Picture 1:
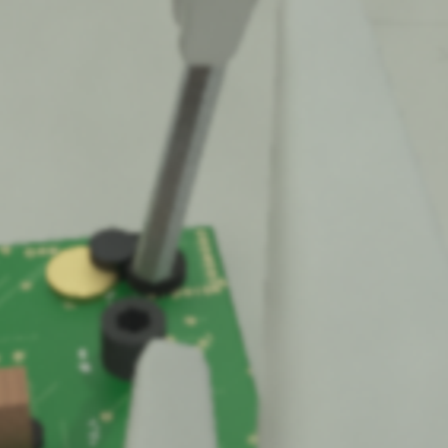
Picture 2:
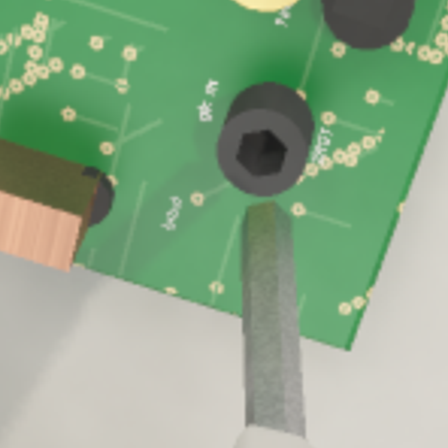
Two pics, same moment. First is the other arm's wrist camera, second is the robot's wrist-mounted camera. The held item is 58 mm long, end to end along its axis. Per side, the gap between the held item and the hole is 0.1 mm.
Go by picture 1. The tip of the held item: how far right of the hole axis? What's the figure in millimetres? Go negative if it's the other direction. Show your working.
Tip at (151, 270), hole at (133, 320)
Gap along the axis ≈ 8.2 mm
Pushed straight in, it lands at (151, 327)
Its miss has a component of 17.9 px right
Scale that way ≈ 9.54 px/mm
Offset = 17.9 / 9.54 = 1.9 mm
Answer: 1.9
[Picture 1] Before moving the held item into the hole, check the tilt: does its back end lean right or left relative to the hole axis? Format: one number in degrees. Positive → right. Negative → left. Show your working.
Tip at (151, 270)
20 mm back along its center line: (190, 120)
If it were straight, that would be at (151, 110)
The difference has a component of 39.1 px right
At about 10.81 px/mm, that's 39.1 / 10.81 = 3.6 mm
Its back end leans asin(3.6 / 20) = 10° that way, so its tip points left
Answer: 10
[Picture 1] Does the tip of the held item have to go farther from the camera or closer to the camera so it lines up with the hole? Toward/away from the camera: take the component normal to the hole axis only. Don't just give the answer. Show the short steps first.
Picture 1: tip at (151, 270), hole at (133, 320)
Picture 2: tip at (265, 220), hole at (261, 153)
Let g be the gap along the axis, d the offset away from picture 1's camera, and s the offset to the right in picture 1
s ≈ 1.9 mm
In picture 1 it looks 5.1 mm out along the axis: 0.72 g + 0.7 d - 0.01 s = 5.1
In picture 2 it looks 4.5 mm out along the axis: 0.4 g - 0.91 d + 0.13 s = 4.5
Solving: g = 8.2 mm, d = -1.1 mm
Answer: farther
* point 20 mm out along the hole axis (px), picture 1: (131, 172)
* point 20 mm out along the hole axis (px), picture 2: (226, 270)
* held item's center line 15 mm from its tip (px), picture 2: (271, 340)
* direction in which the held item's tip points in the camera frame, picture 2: [-0.01, -0.70, 0.71]
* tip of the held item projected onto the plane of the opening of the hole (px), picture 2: (277, 175)
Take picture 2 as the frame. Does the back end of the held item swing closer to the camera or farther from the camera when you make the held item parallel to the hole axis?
closer
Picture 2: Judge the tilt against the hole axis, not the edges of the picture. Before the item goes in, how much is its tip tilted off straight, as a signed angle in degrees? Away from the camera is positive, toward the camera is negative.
-5°
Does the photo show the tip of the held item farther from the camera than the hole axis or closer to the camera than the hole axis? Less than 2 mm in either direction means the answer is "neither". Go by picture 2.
neither
